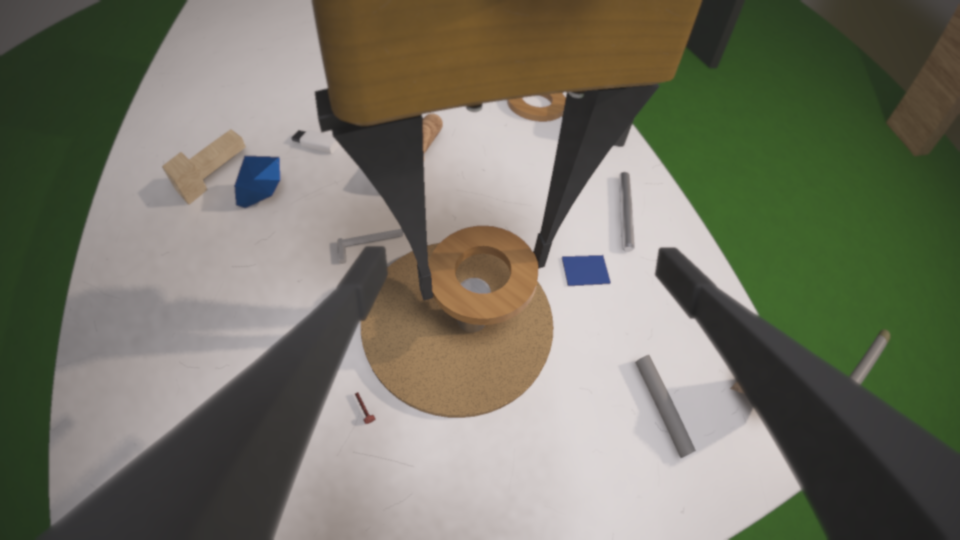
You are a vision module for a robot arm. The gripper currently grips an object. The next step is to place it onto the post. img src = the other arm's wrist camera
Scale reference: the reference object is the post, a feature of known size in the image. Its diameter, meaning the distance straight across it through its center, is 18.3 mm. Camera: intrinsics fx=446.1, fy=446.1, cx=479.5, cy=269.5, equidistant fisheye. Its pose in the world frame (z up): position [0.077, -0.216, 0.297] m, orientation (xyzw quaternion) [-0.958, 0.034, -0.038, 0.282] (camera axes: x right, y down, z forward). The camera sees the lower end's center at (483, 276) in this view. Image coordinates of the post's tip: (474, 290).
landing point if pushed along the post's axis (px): (482, 282)
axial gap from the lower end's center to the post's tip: 0.6 cm
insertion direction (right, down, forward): [-0.05, 0.54, 0.84]

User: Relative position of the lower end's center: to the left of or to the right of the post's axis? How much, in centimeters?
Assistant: right, 0.4 cm

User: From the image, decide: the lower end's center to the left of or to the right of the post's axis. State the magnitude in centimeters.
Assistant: right, 0.4 cm
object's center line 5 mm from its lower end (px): (483, 271)

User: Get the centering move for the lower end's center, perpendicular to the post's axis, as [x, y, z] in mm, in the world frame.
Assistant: [-4.9, -4.6, 0.0]

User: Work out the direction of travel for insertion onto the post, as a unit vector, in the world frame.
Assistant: [0.00, 0.00, -1.00]

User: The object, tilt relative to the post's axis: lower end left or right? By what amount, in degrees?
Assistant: right, 3°

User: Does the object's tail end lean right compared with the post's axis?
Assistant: no
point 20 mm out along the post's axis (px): (475, 270)
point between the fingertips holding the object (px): (483, 277)
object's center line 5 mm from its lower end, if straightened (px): (483, 271)
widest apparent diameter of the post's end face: 26 px
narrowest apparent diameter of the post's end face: 23 px

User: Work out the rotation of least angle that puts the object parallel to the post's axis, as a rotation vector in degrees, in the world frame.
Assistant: [0, 3, 0]

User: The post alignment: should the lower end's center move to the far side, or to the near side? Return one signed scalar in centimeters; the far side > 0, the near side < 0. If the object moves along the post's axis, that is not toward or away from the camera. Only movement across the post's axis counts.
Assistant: -0.5

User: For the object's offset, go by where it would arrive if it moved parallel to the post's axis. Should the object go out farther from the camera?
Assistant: No

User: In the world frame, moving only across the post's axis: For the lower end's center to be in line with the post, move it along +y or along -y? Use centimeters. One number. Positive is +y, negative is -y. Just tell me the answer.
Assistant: -0.5
